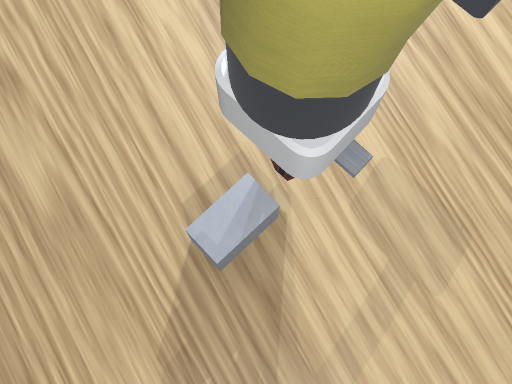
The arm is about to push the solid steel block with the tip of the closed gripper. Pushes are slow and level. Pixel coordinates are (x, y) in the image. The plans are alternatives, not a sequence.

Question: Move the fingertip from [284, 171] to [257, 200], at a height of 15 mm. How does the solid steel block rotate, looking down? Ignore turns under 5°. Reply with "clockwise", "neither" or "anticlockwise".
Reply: neither

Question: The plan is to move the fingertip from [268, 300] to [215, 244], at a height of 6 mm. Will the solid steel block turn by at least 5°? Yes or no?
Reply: Yes

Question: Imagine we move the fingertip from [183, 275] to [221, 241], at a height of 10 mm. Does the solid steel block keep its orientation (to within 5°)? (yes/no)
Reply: yes
